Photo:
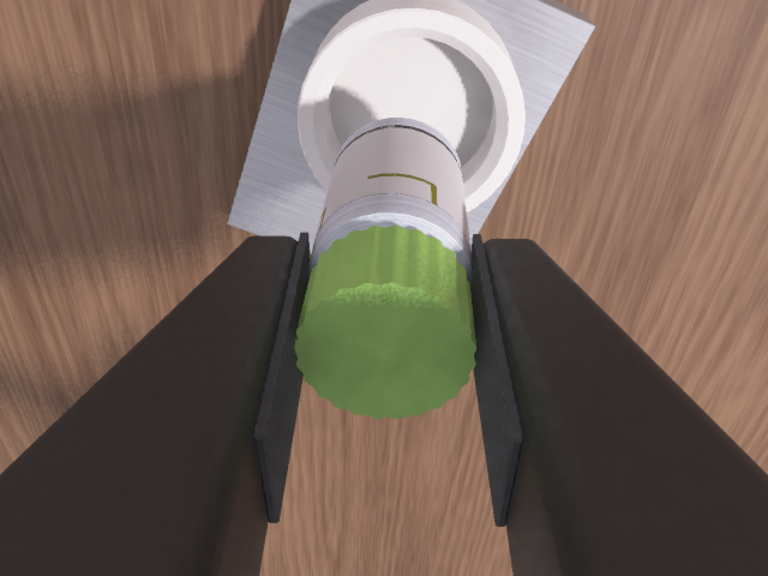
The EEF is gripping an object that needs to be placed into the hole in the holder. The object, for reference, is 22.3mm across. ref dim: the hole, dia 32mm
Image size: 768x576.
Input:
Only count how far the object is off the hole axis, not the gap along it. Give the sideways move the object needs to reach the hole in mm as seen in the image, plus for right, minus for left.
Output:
+1.7 mm
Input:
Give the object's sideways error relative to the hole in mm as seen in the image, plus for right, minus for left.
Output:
-1.7 mm
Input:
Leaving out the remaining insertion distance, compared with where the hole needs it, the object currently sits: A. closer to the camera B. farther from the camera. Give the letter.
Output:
B
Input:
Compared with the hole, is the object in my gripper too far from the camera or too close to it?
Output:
It's too far from the camera.
